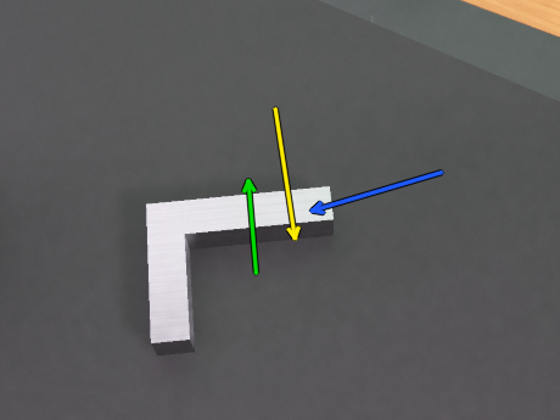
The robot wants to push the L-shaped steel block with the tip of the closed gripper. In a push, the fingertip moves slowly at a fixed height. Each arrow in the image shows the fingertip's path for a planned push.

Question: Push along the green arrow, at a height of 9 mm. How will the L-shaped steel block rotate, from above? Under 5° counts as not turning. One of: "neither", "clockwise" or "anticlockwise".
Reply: anticlockwise
